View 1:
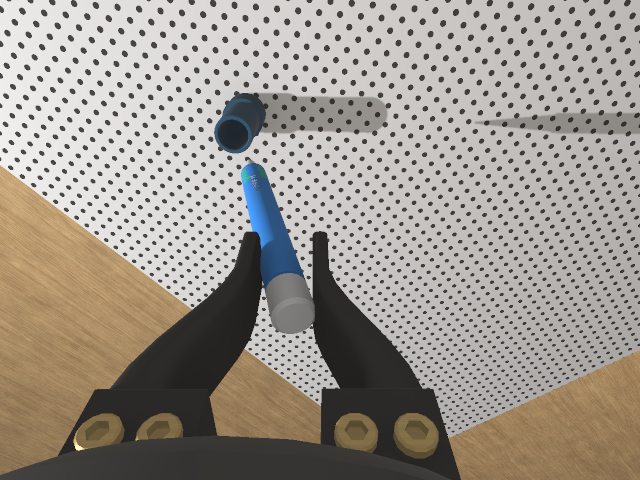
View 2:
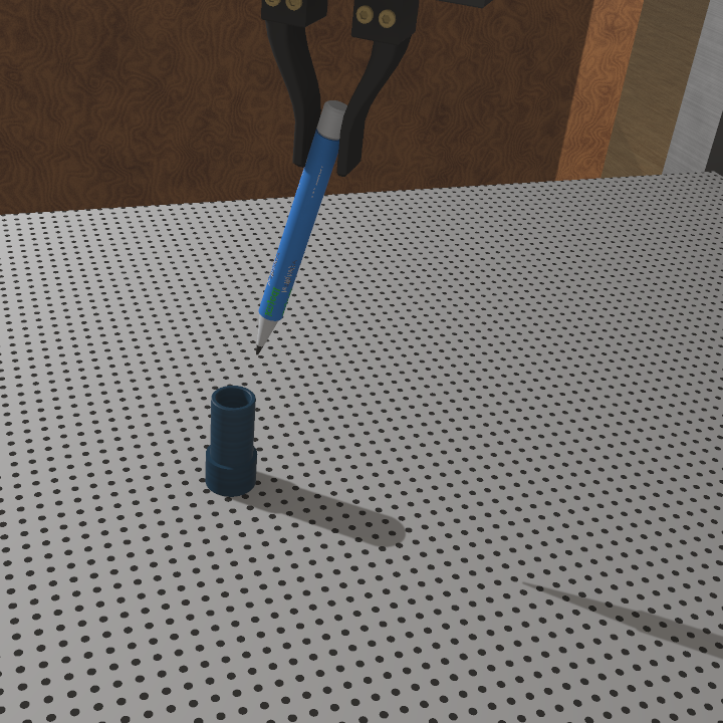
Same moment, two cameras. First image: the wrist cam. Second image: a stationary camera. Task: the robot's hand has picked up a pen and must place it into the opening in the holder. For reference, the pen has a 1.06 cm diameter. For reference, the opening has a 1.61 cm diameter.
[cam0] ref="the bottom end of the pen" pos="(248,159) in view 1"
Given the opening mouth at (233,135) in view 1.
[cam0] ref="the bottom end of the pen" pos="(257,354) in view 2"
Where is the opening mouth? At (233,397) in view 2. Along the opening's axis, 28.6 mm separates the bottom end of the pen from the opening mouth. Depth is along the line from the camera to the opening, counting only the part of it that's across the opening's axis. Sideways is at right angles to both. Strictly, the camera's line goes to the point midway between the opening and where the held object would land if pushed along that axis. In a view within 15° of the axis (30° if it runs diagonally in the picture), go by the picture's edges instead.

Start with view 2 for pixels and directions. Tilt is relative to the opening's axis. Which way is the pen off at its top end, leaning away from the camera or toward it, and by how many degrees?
Toward the camera, 4°
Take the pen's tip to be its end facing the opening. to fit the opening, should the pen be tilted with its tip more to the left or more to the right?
right
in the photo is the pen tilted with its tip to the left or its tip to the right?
left
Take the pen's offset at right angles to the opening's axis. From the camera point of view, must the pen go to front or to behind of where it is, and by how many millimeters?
To behind, 7.7 mm
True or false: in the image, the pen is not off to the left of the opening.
True
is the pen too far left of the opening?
no
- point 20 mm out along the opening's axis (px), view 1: (226,146)
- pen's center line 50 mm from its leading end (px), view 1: (260,200)
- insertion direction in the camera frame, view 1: [-0.01, -0.52, 0.85]
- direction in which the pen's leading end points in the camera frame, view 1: [-0.23, -0.48, 0.84]
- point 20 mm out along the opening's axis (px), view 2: (234,360)
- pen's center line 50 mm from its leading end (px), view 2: (288,259)
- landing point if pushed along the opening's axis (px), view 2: (254,407)
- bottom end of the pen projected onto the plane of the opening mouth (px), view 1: (256,141)
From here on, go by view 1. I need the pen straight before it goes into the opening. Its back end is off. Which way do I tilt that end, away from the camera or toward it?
Away from the camera.
